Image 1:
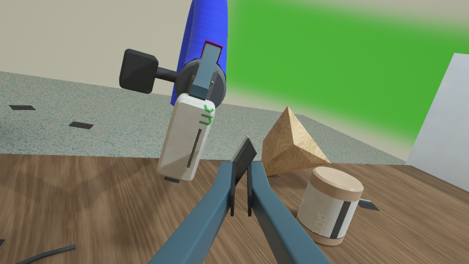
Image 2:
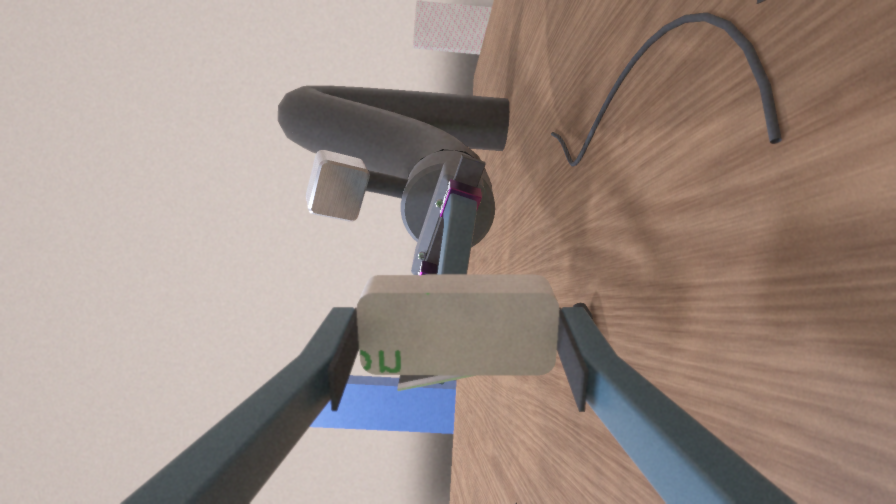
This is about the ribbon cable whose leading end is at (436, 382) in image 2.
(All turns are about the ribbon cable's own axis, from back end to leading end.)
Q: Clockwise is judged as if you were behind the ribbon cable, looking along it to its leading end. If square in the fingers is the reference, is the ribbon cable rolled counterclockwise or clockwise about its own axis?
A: clockwise
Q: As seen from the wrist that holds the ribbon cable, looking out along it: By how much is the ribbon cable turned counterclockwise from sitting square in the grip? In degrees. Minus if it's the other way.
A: -31
